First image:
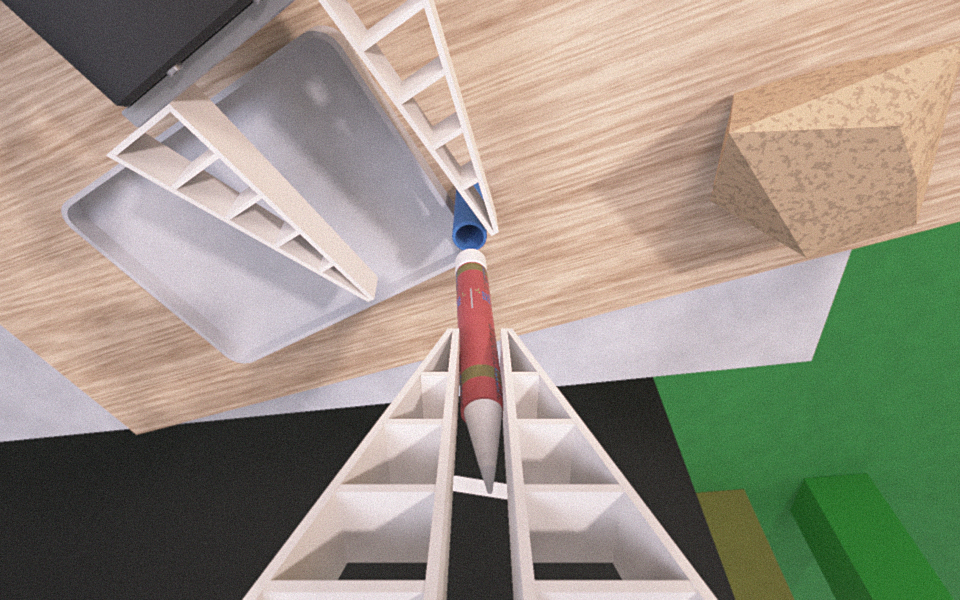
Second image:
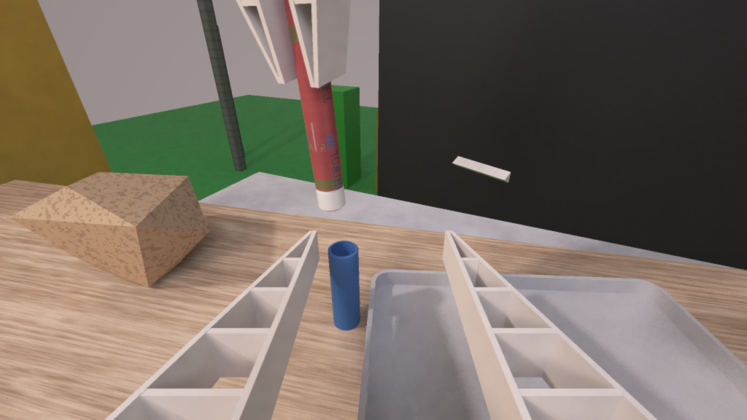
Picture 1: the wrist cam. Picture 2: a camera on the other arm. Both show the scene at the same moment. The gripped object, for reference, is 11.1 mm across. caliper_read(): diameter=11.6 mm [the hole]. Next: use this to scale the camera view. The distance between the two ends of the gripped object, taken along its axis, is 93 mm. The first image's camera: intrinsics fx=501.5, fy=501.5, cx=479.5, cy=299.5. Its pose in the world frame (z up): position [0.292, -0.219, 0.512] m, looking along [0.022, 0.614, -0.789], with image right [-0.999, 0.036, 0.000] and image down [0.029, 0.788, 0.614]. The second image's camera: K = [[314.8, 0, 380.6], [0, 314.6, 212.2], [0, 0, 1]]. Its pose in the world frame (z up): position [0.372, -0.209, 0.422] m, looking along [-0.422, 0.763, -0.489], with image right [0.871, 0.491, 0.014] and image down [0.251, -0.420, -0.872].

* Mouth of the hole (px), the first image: (469, 237)
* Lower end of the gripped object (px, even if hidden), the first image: (470, 260)
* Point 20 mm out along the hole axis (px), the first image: (468, 264)
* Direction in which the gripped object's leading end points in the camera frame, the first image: [-0.06, -0.59, 0.81]
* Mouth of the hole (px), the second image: (343, 248)
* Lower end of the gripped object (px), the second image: (332, 206)
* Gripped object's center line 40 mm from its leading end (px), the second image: (318, 106)
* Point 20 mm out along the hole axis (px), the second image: (341, 210)
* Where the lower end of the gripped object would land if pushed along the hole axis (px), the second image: (335, 252)
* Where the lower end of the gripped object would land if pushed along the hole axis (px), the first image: (471, 227)

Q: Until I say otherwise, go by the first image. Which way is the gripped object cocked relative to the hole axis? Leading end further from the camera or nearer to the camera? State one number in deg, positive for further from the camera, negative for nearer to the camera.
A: 2

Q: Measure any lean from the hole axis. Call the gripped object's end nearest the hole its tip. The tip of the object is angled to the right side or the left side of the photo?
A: It is angled to the left side.

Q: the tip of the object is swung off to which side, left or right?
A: left

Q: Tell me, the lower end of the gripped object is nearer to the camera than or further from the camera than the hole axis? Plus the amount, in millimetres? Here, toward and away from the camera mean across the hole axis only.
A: Nearer, 4 mm

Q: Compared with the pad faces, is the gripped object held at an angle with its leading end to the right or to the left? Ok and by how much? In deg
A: Left, 3°
